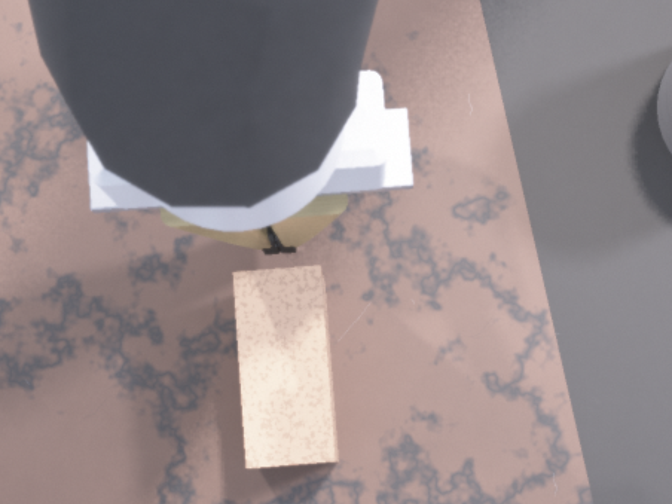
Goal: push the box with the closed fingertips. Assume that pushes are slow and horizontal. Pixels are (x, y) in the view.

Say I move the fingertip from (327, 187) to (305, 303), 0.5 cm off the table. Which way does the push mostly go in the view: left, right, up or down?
down

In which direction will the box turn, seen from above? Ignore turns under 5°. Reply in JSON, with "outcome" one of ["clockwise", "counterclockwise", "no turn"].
{"outcome": "no turn"}
